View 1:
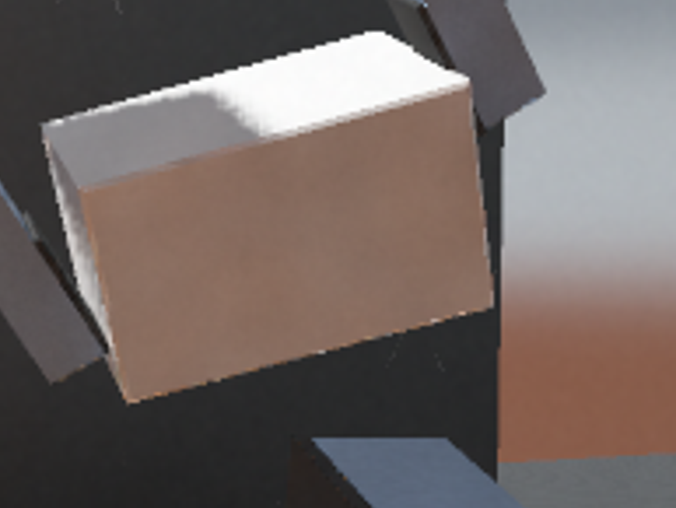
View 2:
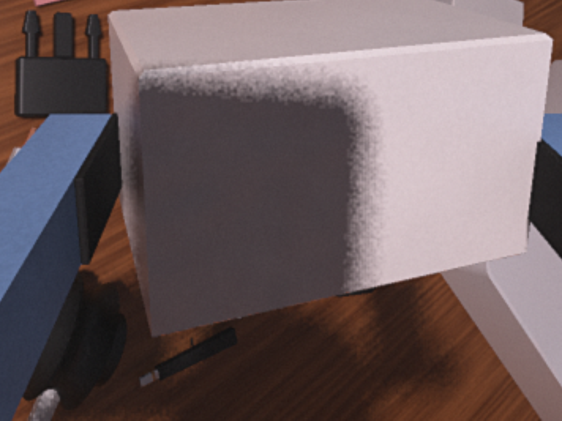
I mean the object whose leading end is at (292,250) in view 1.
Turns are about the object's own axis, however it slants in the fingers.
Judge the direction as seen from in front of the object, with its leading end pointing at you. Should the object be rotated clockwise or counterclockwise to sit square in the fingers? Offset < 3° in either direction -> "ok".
Counterclockwise
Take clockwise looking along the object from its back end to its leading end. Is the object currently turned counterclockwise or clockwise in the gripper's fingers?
Counterclockwise
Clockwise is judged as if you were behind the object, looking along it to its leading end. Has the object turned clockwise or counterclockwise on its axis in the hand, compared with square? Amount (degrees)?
Counterclockwise, 18°
